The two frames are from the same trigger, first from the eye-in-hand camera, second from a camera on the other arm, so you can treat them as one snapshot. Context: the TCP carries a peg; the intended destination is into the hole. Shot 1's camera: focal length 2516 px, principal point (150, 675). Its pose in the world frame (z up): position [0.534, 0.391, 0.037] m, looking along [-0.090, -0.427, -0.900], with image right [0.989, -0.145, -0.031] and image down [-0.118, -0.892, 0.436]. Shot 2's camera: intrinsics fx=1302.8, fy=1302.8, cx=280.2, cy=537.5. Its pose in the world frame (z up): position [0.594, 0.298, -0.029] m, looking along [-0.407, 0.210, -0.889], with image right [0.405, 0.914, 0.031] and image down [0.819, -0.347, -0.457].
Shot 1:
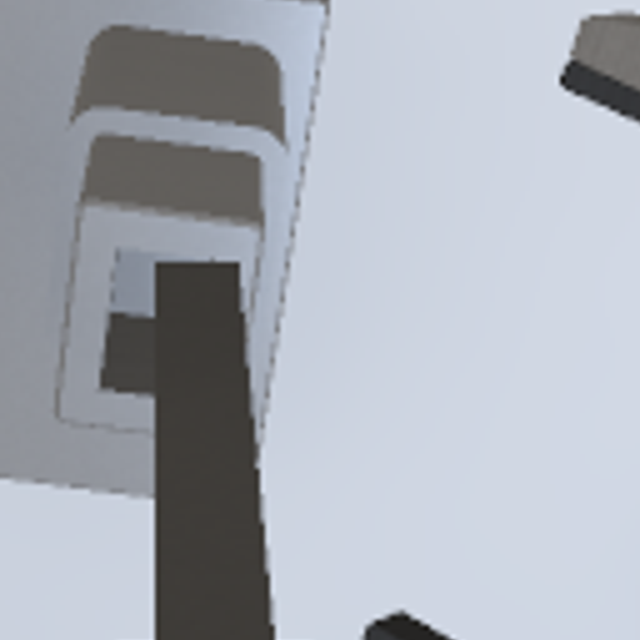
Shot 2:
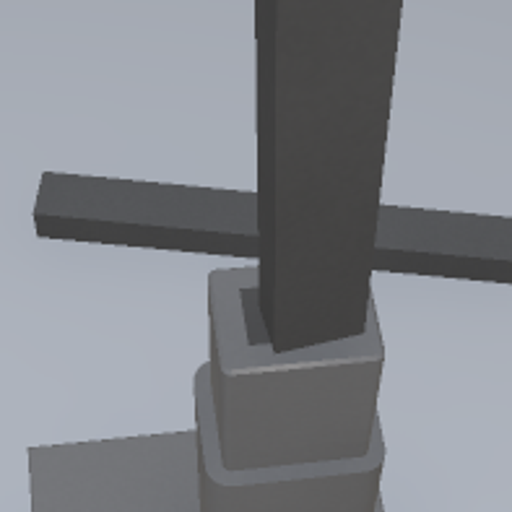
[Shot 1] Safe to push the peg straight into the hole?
No. Twist the peg 7.3° clockwise, as seen from its rear end. Move the peg 2.8 mm to the left and 1.0 mm away from the viewer. Then slide it straight in.
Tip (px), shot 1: (195, 324)
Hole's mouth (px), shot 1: (157, 326)
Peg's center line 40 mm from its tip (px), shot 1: (207, 565)
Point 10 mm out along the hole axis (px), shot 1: (153, 371)
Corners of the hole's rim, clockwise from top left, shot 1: (116, 247), (217, 261), (196, 402), (98, 389)
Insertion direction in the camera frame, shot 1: [0.03, -0.44, 0.90]
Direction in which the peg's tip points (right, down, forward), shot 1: [0.00, -0.47, 0.89]
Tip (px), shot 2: (311, 319)
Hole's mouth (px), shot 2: (295, 312)
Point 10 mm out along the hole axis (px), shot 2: (299, 248)
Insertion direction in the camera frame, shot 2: [-0.03, 0.46, 0.89]
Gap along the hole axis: 2.0 mm
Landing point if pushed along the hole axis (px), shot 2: (310, 332)
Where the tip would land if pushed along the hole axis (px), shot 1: (196, 315)

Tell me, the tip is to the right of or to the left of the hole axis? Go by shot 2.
Right

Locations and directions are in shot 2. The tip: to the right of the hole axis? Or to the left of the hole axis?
Right
